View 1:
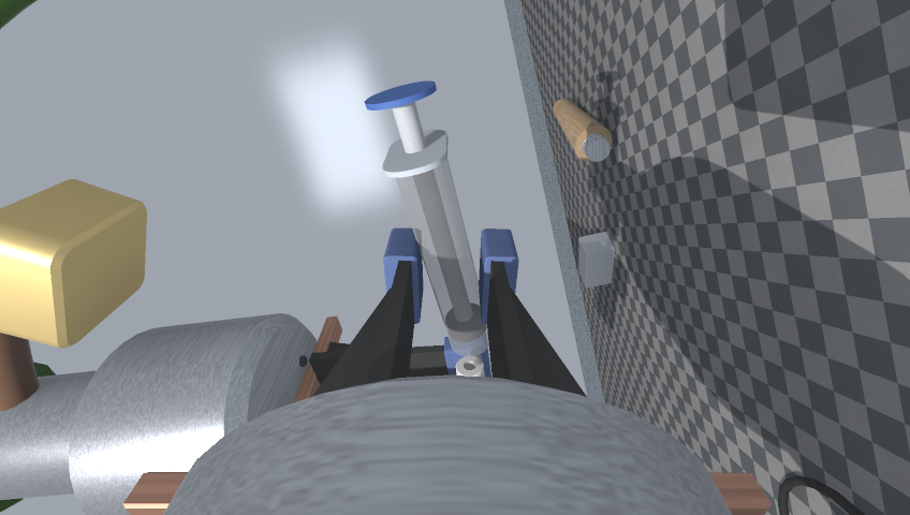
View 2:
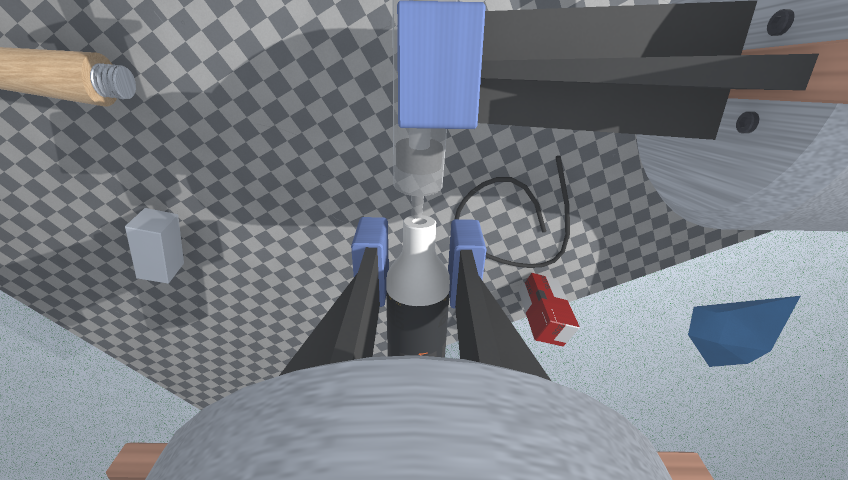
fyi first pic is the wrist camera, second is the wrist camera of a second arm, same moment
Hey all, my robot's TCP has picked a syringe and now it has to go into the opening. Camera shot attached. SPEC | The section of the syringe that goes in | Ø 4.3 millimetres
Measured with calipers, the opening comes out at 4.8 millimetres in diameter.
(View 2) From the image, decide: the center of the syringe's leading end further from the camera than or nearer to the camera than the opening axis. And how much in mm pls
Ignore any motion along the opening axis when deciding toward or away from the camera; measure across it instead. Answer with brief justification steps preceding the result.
View 2: tip at (416, 216), opening at (419, 221)
View 1: tip at (477, 362), opening at (469, 365)
Let g be the gap along the axis, d the offset away from view 2's camera, and s the offset to the right in view 2
s ≈ -1.0 mm
In view 2 it looks 1.7 mm out along the axis: 0.91 g + 0.42 d = 1.7
In view 1 it looks 3.2 mm across the axis (right is positive): 1.0 d - 0.02 s = 3.2
Solving: g = 0.4 mm, d = 3.2 mm
Answer: Further, 3.2 mm

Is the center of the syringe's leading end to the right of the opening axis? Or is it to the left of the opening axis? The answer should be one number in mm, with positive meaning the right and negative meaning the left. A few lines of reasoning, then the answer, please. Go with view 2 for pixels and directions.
Tip at (416, 216), opening at (419, 221)
Gap along the axis ≈ 0.4 mm
Pushed straight in, it lands at (416, 217)
Its miss has a component of 2.9 px to the left
Scale that way ≈ 3.04 px/mm
Offset = 2.9 / 3.04 = 1.0 mm
Answer: -1.0

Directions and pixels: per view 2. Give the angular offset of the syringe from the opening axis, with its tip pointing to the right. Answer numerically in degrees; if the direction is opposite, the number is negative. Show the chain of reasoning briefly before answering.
Tip at (416, 216)
20 mm back along its center line: (418, 159)
If it were straight, that would be at (417, 156)
The difference has a component of 1.0 px to the right
At about 3.28 px/mm, that's 1.0 / 3.28 = 0.3 mm
Its back end leans asin(0.3 / 20) = 1° that way, so its tip points to the left
Answer: -1

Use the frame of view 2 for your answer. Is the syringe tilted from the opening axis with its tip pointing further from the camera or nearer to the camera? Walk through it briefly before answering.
Tip at (416, 216)
20 mm back along its center line: (418, 159)
If it were straight, that would be at (417, 156)
The difference has a component of 2.6 px nearer to the camera
At about 0.88 px/mm, that's 2.6 / 0.88 = 3.0 mm
Its back end leans asin(3.0 / 20) = 9° that way, so its tip points further from the camera
Answer: Further
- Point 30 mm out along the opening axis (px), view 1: (464, 304)
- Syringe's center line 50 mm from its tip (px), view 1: (447, 257)
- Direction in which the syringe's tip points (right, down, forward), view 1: [0.22, 0.81, 0.54]
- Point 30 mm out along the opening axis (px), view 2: (421, 126)
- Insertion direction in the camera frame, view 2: [-0.03, 0.89, 0.46]
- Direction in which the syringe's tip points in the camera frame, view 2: [-0.04, 0.81, 0.59]
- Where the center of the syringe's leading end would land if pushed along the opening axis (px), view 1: (477, 363)
